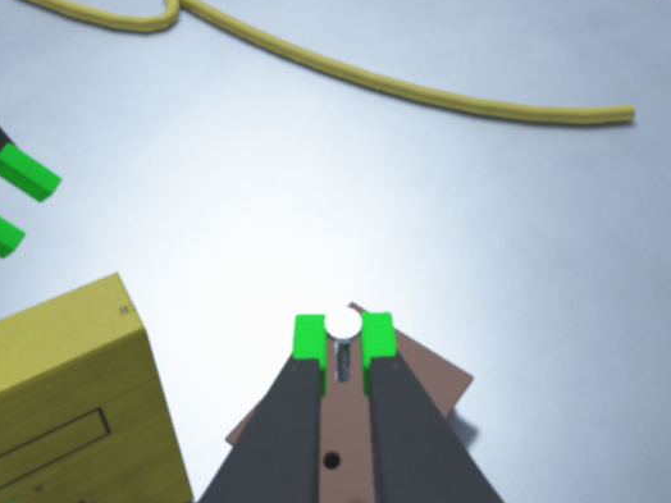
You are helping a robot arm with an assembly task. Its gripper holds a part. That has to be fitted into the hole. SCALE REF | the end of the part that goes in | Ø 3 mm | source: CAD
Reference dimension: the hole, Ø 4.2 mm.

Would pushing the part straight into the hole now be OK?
Not yet. Move the part 2 mm to the left and 7 mm nearer to the camera. Then slide it straight in.
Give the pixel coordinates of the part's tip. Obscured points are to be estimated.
x=342, y=377
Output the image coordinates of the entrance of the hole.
x=331, y=460
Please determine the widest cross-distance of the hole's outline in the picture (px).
18 px
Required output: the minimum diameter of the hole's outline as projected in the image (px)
17 px
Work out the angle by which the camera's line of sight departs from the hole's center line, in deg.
26°
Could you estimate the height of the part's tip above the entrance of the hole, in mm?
25 mm
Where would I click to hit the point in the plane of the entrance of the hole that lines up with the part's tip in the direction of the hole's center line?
x=342, y=432
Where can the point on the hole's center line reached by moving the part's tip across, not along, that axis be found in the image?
x=331, y=406
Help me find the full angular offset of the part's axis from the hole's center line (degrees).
0°
